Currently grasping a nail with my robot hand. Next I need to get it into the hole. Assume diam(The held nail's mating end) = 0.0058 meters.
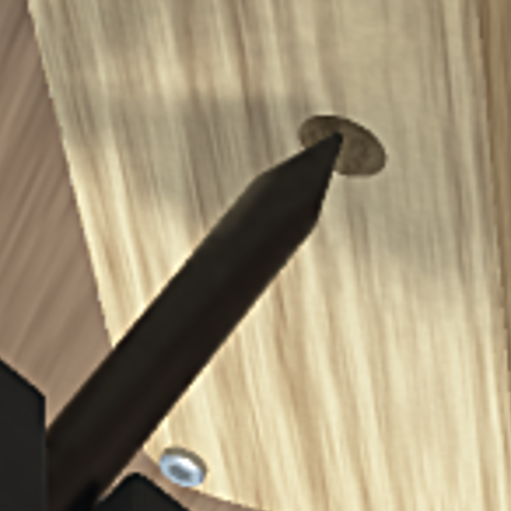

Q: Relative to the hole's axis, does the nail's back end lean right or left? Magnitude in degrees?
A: left, 11°
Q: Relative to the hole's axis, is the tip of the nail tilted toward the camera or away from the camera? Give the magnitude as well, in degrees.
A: away, 6°
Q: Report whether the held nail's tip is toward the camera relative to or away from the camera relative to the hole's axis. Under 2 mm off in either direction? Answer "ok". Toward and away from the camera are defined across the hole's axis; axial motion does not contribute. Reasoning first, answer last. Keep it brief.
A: Tip at (338,136), hole at (342,146)
Gap along the axis ≈ 1.6 mm
Pushed straight in, it lands at (345,120)
Its miss has a component of 24.8 px toward the camera
Scale that way ≈ 7.59 px/mm
Offset = 24.8 / 7.59 = 3.3 mm
Final answer: toward
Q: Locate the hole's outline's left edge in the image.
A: (300,127)
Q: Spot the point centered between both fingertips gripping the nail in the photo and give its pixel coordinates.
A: (32,490)
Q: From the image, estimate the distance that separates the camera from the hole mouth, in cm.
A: 21.0 cm
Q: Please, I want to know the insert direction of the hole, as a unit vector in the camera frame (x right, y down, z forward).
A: [0.40, -0.64, 0.65]
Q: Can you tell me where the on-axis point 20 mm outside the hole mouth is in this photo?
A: (253,350)
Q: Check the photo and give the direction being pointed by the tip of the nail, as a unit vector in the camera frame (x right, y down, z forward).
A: [0.55, -0.48, 0.68]
